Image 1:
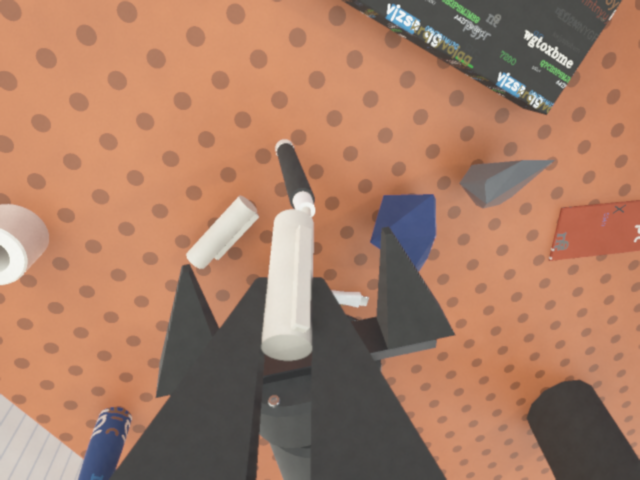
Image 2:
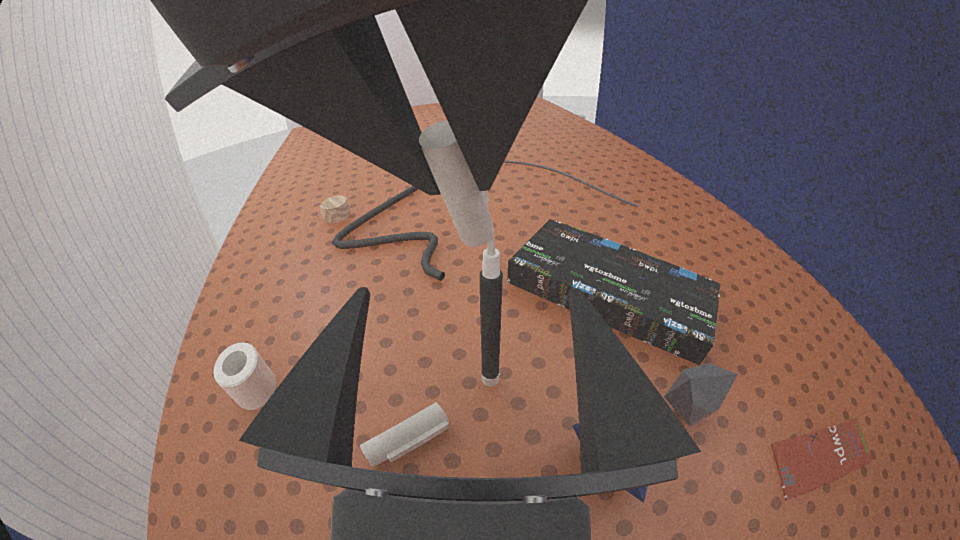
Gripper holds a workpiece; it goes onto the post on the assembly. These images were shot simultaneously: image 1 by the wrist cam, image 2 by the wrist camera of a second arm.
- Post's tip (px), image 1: [308, 218]
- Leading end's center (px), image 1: [293, 223]
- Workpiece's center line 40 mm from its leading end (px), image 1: [287, 339]
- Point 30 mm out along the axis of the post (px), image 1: [324, 265]
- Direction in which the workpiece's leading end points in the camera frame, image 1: [0.00, -0.72, 0.69]
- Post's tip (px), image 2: [491, 238]
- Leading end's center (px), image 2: [477, 232]
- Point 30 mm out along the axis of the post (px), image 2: [491, 156]
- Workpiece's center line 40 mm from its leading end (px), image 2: [443, 140]
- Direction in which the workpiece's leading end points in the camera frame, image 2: [0.19, 0.53, 0.83]
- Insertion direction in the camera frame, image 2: [0.00, 0.78, 0.63]
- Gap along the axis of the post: 0.22 cm
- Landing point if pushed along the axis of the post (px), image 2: [477, 238]
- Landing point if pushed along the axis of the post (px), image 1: [293, 220]
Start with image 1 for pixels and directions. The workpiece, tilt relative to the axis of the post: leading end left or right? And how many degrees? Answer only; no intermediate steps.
Right, 13°
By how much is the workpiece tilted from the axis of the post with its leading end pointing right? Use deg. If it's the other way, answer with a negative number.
13
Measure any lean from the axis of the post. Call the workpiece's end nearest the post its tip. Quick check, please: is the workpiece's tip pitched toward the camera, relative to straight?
Yes
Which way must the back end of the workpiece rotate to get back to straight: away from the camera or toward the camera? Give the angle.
Toward the camera, 18°
